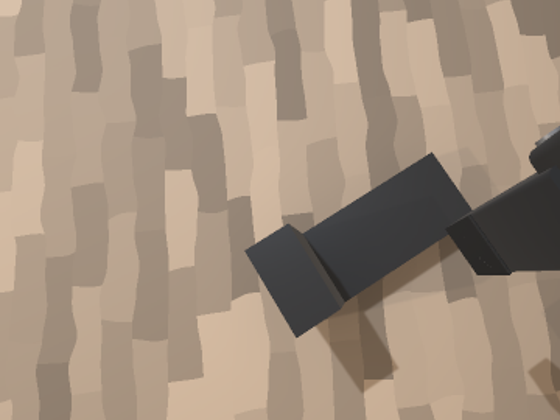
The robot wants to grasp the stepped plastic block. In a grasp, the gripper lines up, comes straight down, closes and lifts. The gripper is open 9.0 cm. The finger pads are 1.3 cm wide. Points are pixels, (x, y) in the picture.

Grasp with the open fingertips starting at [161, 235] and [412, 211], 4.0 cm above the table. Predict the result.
A finger catches its edge, and pushes it aside.
